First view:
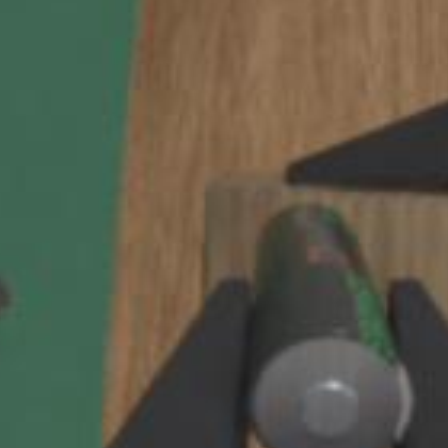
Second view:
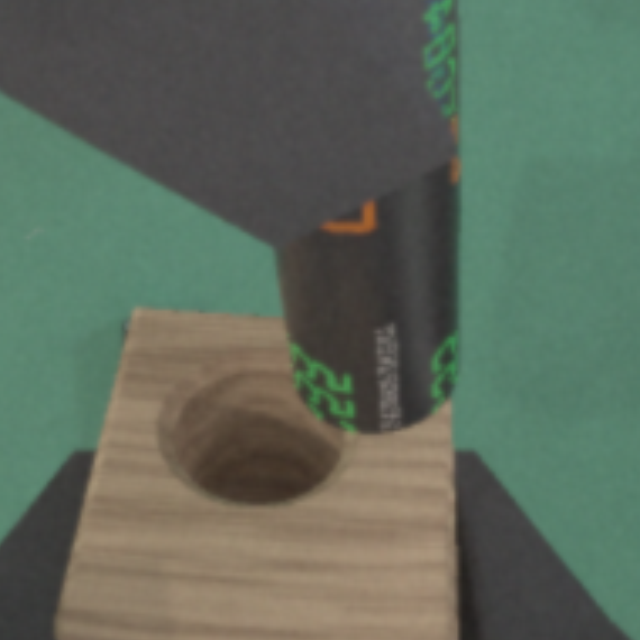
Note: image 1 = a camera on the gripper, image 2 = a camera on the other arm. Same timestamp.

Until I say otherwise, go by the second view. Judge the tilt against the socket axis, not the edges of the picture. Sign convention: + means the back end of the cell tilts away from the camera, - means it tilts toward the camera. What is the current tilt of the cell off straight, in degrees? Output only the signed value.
-2
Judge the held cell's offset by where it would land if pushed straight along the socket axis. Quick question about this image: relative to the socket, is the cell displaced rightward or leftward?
It's displaced rightward.
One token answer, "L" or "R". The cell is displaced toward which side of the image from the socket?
R
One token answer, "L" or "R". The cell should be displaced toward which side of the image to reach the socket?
L
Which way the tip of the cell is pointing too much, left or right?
It points too much to the right.
